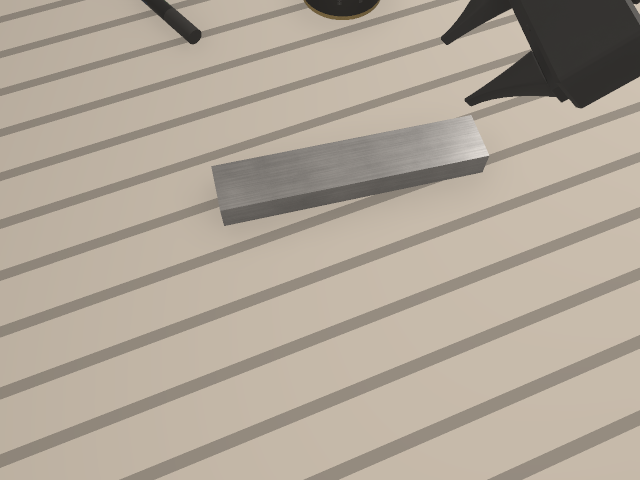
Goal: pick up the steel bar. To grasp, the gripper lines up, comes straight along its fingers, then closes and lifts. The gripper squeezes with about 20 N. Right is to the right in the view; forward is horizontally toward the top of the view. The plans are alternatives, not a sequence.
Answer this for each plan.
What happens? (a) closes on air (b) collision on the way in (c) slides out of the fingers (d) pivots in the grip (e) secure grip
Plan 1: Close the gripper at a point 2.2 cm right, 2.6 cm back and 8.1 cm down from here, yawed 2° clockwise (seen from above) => b
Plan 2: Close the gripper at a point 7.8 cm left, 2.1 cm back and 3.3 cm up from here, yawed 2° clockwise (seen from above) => a
